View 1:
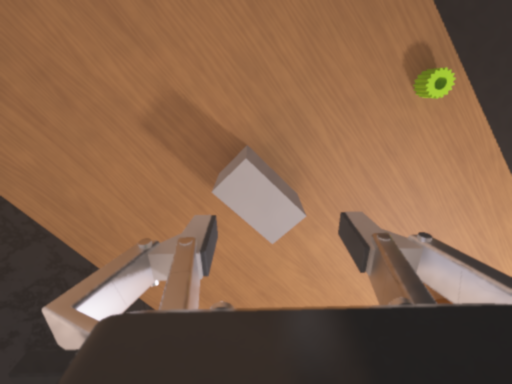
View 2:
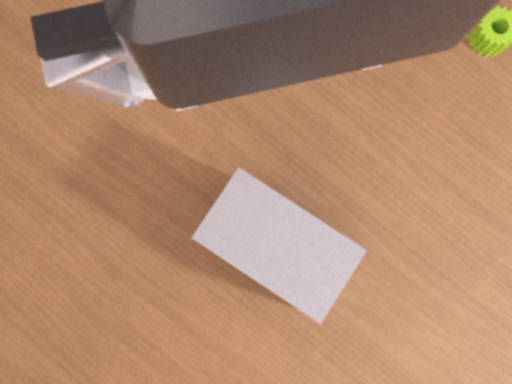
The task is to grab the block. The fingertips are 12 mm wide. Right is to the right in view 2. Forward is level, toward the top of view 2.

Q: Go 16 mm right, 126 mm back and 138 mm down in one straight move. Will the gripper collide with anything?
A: No.
